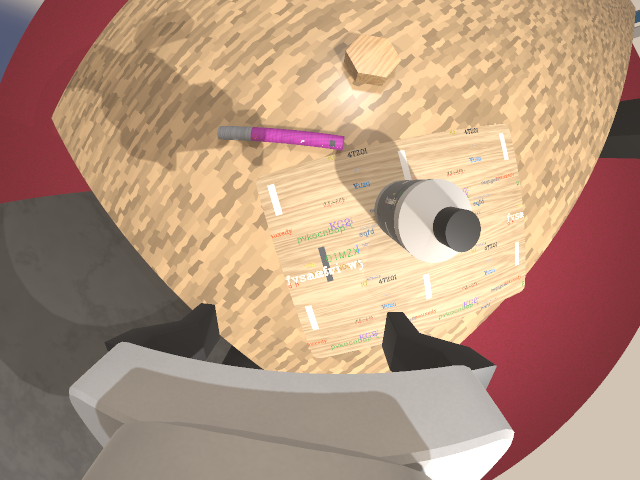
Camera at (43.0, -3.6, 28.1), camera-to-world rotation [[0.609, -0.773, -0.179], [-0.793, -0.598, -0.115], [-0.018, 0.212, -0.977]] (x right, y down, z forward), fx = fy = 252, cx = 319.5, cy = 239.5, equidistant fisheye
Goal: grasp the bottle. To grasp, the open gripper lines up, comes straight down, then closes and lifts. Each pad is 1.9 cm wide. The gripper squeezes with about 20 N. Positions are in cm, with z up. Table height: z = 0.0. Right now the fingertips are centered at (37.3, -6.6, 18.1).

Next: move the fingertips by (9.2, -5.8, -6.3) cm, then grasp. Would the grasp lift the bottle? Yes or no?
Yes

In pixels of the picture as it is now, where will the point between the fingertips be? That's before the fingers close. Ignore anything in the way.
(451, 227)

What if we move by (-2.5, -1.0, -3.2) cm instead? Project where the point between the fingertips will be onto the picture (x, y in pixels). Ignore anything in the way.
(293, 336)

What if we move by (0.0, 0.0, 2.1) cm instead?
(293, 357)

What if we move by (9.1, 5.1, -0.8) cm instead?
(332, 97)

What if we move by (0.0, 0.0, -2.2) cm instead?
(302, 307)
